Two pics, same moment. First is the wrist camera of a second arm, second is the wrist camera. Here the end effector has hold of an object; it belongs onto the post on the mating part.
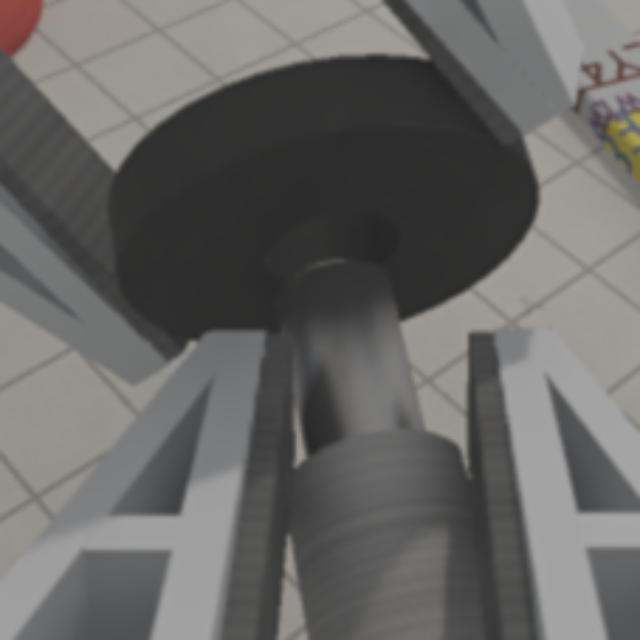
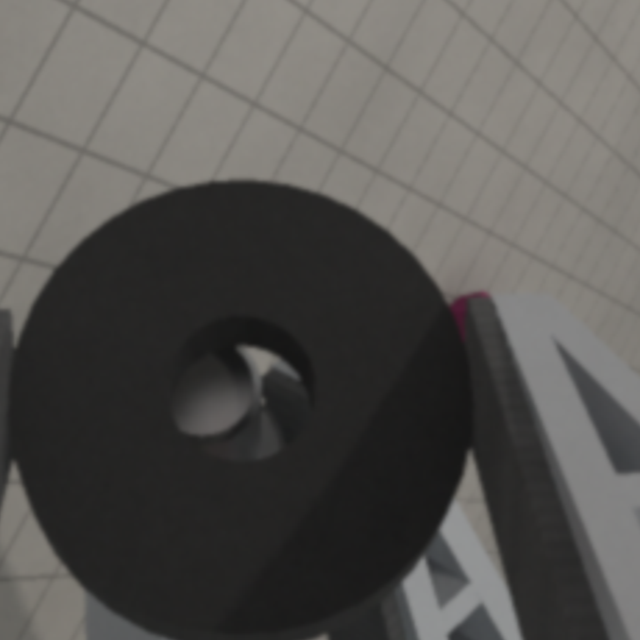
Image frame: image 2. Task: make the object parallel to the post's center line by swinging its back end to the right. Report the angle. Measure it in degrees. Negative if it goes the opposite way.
-1.1
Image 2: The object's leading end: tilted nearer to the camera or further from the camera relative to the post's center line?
Further
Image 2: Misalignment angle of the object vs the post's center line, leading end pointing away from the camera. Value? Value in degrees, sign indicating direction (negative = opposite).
2.4
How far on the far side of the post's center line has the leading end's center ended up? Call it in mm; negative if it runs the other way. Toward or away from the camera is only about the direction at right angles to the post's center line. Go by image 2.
-3.1
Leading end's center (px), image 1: (333, 249)
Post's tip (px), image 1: (331, 285)
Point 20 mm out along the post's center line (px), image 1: (291, 99)
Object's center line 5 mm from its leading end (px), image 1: (321, 197)
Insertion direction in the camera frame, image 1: [0.20, 0.77, -0.60]
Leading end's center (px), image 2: (240, 414)
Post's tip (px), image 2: (203, 385)
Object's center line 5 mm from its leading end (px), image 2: (241, 393)
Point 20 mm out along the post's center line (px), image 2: (194, 274)
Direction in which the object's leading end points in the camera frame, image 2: [-0.02, 0.56, 0.83]
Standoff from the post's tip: 1.0 mm
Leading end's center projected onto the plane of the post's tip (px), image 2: (240, 419)
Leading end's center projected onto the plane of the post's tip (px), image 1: (335, 259)
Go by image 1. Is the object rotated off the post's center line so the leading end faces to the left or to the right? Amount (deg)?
0.4° right
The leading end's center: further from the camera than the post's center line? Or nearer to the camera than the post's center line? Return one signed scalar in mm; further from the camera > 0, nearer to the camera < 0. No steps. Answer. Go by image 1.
-4.1
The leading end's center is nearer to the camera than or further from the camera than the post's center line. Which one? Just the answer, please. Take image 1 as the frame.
Nearer
